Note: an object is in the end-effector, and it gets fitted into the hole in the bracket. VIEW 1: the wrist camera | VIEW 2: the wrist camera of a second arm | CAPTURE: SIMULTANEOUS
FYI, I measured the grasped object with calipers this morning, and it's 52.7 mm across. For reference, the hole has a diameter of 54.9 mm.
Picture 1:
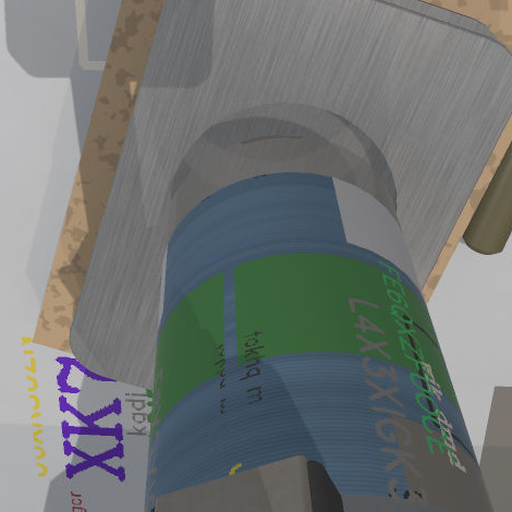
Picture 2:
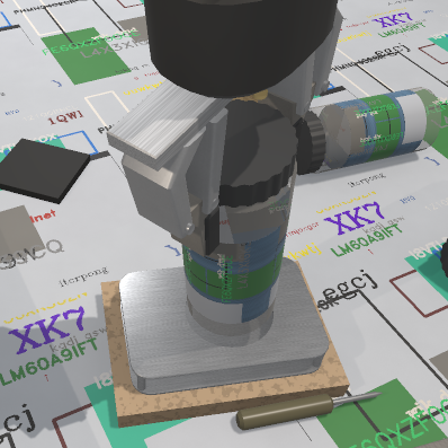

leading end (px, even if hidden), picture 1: (279, 227)
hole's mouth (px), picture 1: (283, 209)
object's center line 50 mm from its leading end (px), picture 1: (299, 396)
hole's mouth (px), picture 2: (229, 311)
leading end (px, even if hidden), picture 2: (230, 299)
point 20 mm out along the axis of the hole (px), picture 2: (232, 289)
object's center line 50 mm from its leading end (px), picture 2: (232, 248)
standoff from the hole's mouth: 10.1 mm
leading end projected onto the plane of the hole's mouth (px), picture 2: (228, 309)
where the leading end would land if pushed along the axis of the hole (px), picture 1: (279, 208)

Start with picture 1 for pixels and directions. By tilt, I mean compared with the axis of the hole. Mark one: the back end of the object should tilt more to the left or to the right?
left

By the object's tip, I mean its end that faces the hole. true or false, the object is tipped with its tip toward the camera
true

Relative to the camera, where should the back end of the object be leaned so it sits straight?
Toward the camera
